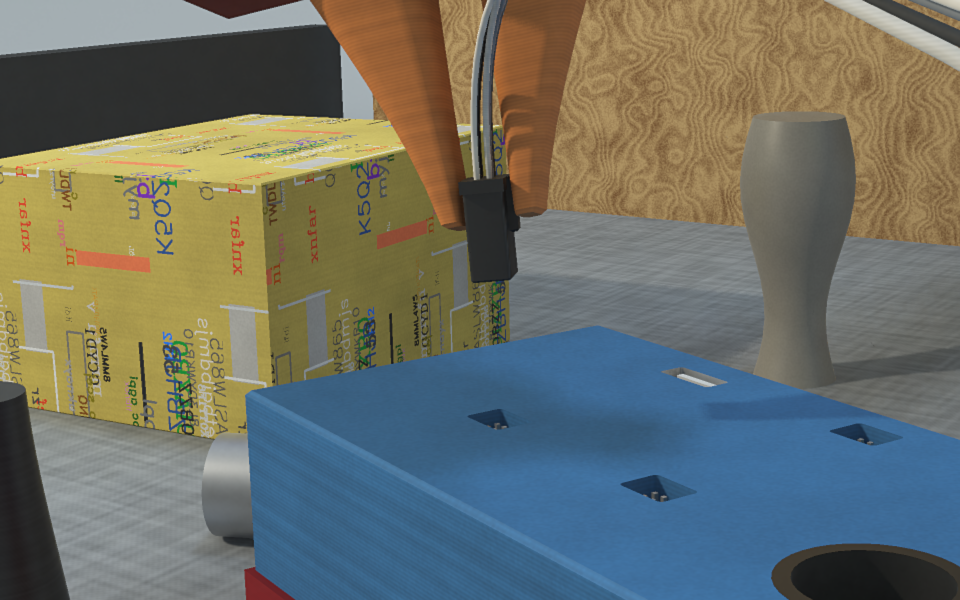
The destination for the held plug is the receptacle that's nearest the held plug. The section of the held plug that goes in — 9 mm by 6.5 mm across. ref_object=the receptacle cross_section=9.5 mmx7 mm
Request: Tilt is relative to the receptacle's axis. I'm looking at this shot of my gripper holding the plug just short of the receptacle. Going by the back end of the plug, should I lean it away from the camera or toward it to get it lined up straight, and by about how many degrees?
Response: Toward the camera, 5°
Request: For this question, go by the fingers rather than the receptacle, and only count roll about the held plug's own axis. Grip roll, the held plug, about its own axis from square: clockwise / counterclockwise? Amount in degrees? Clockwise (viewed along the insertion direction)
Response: 8° counterclockwise
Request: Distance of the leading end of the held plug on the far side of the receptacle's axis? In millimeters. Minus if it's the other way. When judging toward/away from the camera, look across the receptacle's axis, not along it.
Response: 2.4
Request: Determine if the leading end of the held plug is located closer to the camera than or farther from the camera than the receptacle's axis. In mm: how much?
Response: 2.4 mm farther
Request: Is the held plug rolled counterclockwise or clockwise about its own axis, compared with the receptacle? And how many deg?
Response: 41° clockwise
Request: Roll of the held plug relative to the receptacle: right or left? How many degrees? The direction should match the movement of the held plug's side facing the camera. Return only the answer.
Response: 41° left
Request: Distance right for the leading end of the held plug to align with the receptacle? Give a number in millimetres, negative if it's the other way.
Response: 0.1
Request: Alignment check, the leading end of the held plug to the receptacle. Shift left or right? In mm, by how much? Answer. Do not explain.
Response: 0.1 mm right
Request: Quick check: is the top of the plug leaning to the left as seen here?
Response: Yes.
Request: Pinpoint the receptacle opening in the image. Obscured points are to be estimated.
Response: [499, 419]
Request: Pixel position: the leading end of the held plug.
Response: [495, 278]
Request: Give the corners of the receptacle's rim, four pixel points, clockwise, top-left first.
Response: [465, 416], [500, 408], [533, 422], [497, 430]
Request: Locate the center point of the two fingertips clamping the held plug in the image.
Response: [494, 221]
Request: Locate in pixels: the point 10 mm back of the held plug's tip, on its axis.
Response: [488, 215]
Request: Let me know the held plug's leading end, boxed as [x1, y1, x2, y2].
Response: [470, 272, 518, 283]
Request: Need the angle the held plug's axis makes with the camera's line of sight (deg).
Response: 83
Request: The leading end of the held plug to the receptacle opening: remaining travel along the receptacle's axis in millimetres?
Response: 22.7 mm
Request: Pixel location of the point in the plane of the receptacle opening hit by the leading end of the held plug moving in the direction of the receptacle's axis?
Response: [498, 414]
